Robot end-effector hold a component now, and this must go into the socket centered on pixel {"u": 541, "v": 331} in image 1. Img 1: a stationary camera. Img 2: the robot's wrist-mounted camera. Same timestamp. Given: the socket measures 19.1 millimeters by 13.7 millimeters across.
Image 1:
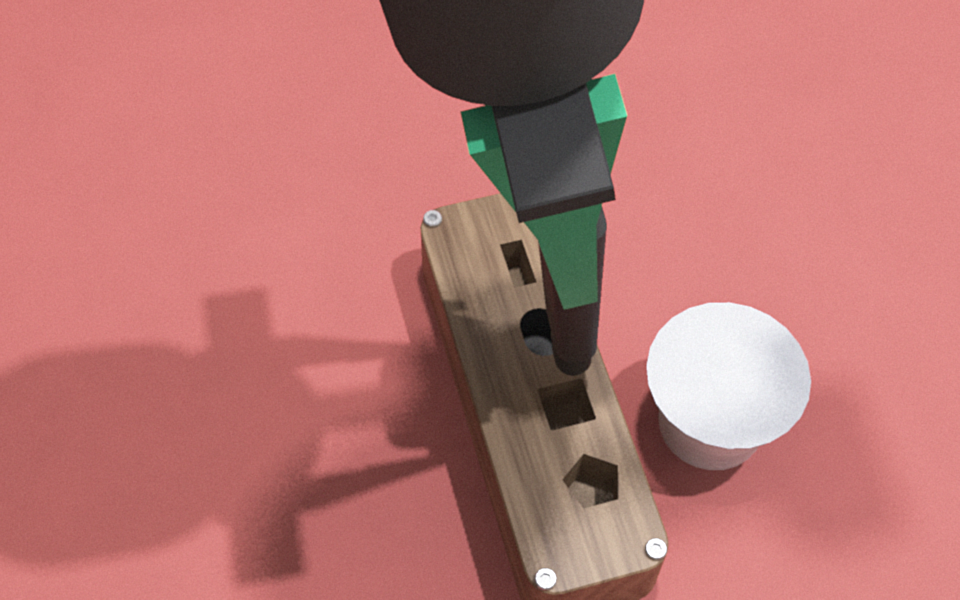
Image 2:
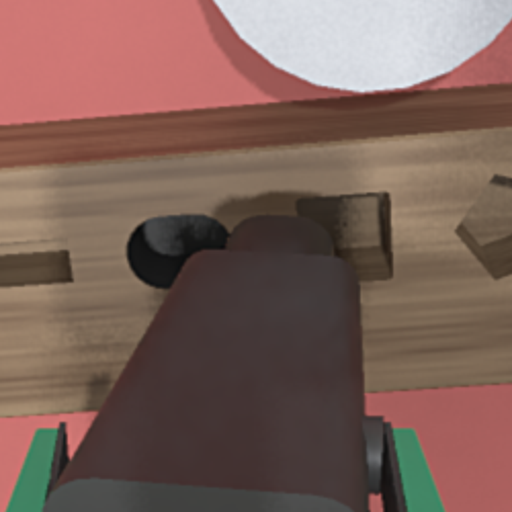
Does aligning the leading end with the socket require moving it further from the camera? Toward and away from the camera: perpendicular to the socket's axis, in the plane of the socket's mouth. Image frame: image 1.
Yes

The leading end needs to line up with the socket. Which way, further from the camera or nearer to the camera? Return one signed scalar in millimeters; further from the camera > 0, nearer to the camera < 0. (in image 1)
14.9

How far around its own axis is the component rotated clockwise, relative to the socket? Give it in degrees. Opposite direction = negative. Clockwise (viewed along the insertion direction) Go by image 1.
5.6

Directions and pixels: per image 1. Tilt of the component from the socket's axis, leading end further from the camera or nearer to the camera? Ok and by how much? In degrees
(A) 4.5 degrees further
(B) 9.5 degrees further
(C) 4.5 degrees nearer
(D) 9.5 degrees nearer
C

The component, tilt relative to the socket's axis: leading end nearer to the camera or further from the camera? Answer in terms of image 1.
Nearer

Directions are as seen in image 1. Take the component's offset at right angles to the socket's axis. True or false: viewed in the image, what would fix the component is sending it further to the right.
False

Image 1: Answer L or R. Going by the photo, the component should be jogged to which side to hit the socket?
L

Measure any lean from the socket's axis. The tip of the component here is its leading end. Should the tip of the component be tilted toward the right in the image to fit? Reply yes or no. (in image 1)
no

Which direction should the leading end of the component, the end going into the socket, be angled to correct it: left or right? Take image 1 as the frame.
left
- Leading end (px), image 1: [571, 356]
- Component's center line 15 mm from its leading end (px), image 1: [570, 331]
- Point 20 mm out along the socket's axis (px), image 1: [544, 303]
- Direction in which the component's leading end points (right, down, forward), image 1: [0.07, 0.57, 0.82]
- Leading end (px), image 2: [281, 245]
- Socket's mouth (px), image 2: [180, 252]
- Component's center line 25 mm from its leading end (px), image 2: [264, 312]
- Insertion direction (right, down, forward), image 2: [0.03, -0.44, 0.90]
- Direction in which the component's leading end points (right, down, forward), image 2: [0.14, -0.49, 0.86]
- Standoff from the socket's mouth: 12.7 mm
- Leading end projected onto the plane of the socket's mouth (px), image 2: [281, 220]
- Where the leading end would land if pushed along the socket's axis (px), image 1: [569, 373]
